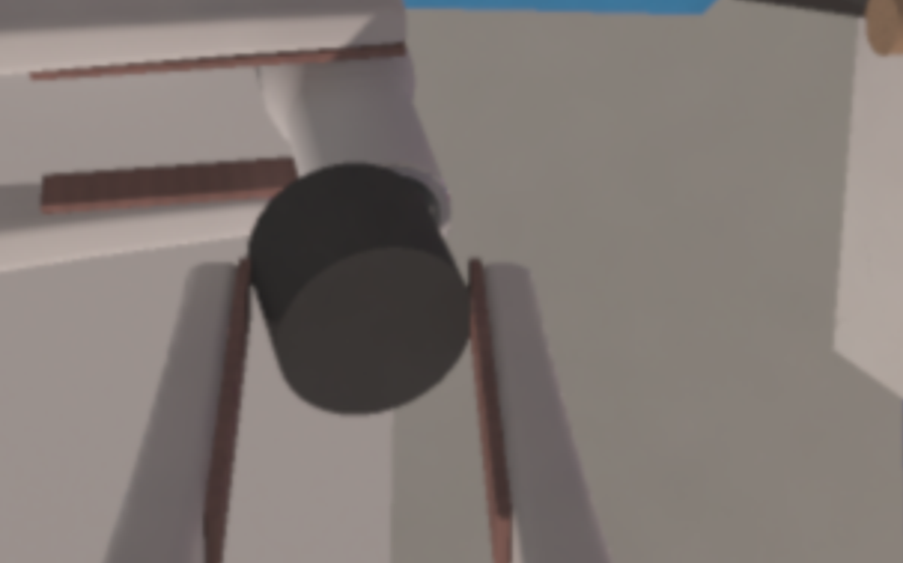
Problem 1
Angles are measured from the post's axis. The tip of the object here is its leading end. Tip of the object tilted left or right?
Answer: Left

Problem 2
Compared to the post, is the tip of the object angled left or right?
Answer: Left.

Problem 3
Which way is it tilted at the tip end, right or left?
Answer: left

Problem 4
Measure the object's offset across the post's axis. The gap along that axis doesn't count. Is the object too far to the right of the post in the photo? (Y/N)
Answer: N

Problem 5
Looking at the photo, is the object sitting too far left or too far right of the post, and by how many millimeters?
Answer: Too far left, 4.6 mm

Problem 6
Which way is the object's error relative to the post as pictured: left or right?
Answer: Left

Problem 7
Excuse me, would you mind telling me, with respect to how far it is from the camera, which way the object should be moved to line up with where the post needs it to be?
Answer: Farther from the camera

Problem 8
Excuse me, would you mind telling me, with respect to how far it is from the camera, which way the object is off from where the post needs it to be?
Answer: Too near the camera

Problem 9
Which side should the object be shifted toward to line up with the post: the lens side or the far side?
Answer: the far side
